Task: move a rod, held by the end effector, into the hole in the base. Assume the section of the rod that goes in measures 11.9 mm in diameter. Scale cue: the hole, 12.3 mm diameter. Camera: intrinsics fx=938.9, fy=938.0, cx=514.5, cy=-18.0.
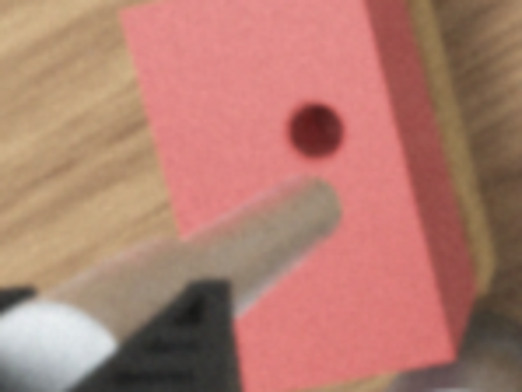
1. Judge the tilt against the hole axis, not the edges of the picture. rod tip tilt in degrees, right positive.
2.0
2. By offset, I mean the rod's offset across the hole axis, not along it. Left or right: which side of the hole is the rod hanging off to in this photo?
right
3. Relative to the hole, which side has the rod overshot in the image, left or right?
Right
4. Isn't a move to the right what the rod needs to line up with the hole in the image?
No
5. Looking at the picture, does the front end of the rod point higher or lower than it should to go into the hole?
lower
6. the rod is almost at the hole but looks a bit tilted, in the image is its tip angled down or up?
its tip is angled down.
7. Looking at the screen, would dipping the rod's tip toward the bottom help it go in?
No
